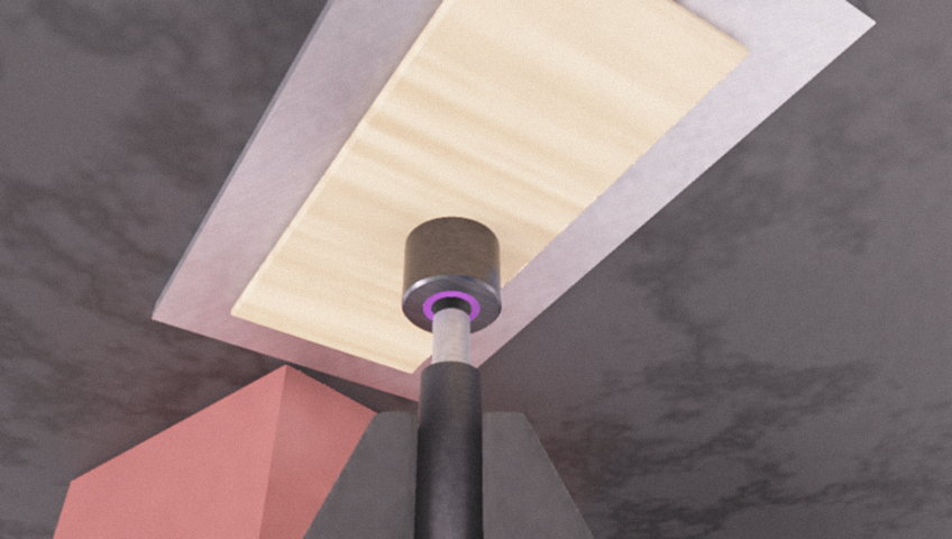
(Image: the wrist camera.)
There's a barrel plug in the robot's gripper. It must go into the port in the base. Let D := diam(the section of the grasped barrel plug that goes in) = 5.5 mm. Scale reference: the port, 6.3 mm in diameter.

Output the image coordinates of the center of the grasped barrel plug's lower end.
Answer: (451, 315)
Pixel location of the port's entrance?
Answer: (451, 308)
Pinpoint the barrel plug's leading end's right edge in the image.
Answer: (464, 315)
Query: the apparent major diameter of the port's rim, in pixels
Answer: 41 px
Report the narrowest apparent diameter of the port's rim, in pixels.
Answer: 25 px
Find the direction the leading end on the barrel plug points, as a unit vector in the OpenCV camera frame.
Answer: [-0.01, -0.78, 0.63]
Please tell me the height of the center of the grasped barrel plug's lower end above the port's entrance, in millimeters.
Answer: 1.3 mm
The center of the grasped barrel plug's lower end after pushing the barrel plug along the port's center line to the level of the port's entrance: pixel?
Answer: (451, 308)
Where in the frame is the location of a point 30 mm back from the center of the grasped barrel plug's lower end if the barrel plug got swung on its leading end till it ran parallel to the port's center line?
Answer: (449, 503)
